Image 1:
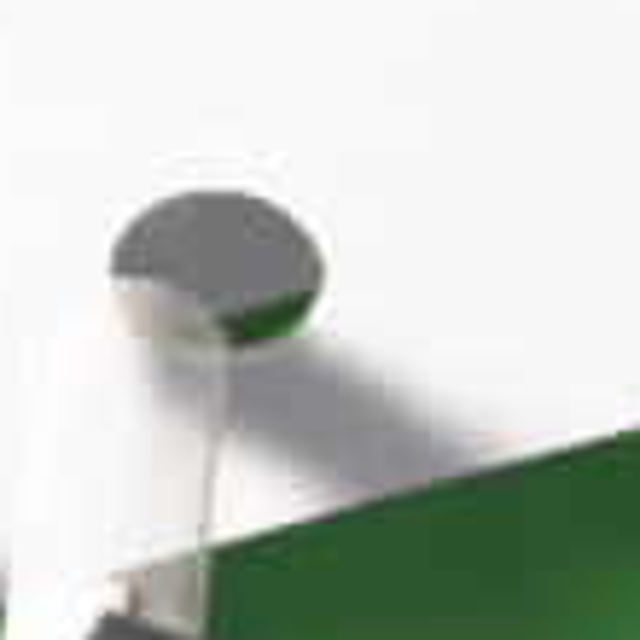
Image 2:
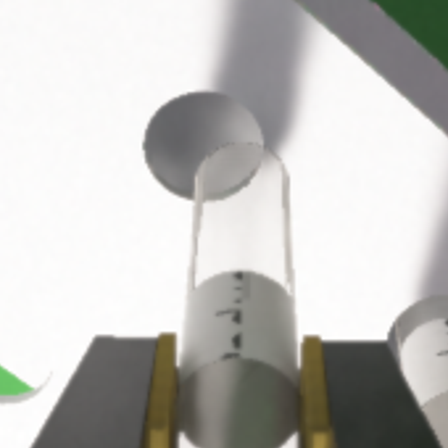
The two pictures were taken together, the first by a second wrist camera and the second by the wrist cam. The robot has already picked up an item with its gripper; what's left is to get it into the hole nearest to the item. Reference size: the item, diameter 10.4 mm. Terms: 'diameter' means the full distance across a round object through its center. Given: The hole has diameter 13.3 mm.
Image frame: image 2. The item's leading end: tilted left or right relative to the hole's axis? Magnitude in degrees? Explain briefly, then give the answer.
Leading end at (242, 181)
30 mm back along its center line: (239, 326)
If it were straight, that would be at (239, 326)
The difference has a component of 0.0 px right
At about 11.02 px/mm, that's 0.0 / 11.02 = 0.0 mm
Its back end leans asin(0.0 / 30) = 0° that way
Answer: 0 deg

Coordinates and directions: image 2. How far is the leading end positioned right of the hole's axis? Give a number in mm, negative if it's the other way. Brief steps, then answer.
Leading end at (242, 181), hole at (202, 147)
Gap along the axis ≈ 2.8 mm
Pushed straight in, it lands at (242, 170)
Its miss has a component of 41.0 px right
Scale that way ≈ 9.05 px/mm
Offset = 41.0 / 9.05 = 4.5 mm
Answer: 4.5

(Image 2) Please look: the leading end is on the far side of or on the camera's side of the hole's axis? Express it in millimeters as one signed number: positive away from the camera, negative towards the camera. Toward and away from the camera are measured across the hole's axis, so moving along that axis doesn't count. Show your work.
Image 2: leading end at (242, 181), hole at (202, 147)
Image 1: leading end at (141, 342), hole at (217, 280)
Let g be the gap along the axis, d the offset away from image 2's camera, and s the offset to the right in image 2
s ≈ 4.5 mm
In image 2 it looks 3.3 mm out along the axis: 0.41 g + 0.91 d - 0.03 s = 3.3
In image 1 it looks 4.2 mm out along the axis: 0.56 g - 0.34 d + 0.75 s = 4.2
Solving: g = 3.0 mm, d = 2.4 mm
Answer: 2.4
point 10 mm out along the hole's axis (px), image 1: (207, 378)
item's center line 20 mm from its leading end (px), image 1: (113, 553)
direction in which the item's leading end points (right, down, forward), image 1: [0.11, -0.53, 0.84]
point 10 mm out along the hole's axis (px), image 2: (199, 188)
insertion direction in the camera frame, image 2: [0.04, -0.54, 0.84]
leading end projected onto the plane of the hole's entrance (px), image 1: (145, 315)

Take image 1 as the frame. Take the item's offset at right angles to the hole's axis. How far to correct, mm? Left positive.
-4.1 mm

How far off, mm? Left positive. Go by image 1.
4.1 mm
